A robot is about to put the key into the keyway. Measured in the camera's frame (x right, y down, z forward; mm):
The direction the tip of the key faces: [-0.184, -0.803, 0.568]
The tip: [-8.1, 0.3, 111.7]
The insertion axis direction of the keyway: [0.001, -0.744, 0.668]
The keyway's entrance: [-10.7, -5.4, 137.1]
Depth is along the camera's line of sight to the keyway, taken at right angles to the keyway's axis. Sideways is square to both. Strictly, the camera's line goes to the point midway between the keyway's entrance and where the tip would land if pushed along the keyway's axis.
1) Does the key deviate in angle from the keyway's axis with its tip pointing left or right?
left

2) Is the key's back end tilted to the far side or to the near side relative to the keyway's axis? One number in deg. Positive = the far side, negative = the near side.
5

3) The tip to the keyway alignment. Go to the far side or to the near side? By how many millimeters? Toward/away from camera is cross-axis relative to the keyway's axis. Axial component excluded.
far side, 15.3 mm

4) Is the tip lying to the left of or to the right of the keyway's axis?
right
